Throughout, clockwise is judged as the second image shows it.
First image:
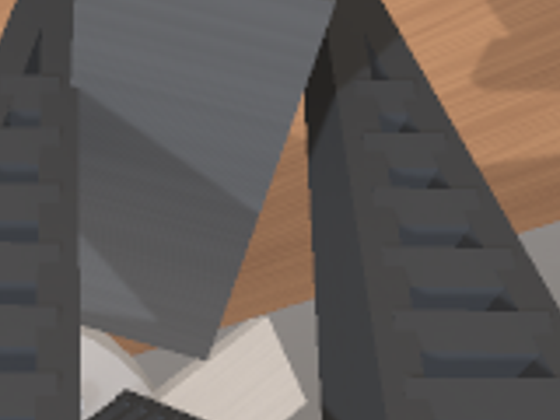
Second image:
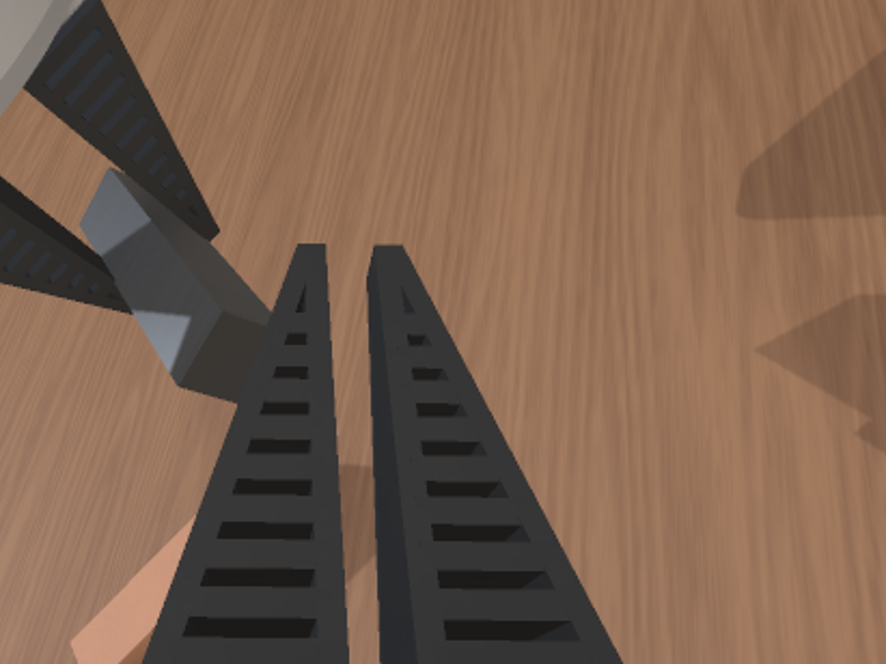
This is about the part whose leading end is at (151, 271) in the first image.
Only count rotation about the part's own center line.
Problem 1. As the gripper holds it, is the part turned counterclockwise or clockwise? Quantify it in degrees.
counterclockwise, 16°
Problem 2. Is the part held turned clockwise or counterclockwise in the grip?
counterclockwise
